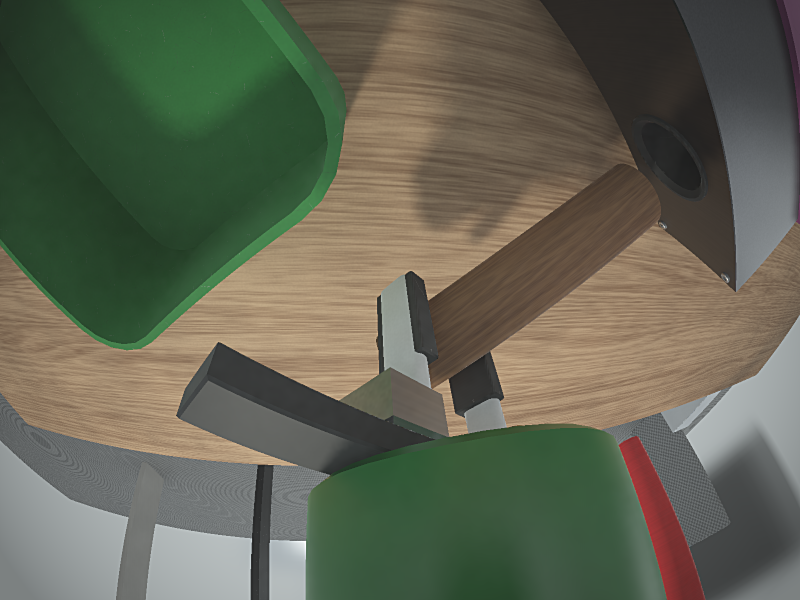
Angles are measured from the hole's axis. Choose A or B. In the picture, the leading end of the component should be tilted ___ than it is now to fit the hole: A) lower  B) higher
B
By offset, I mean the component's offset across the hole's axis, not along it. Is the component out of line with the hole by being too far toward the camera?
No
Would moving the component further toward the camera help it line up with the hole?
Yes
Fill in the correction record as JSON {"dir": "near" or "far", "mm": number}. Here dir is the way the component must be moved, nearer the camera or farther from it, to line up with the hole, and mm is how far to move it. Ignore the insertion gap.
{"dir": "near", "mm": 5.9}
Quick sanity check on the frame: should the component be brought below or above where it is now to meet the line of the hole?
Above
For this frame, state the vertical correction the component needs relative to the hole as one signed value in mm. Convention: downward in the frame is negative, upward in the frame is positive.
+1.1 mm
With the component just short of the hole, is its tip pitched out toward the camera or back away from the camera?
Back away from the camera
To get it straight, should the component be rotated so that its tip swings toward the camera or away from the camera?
Toward the camera
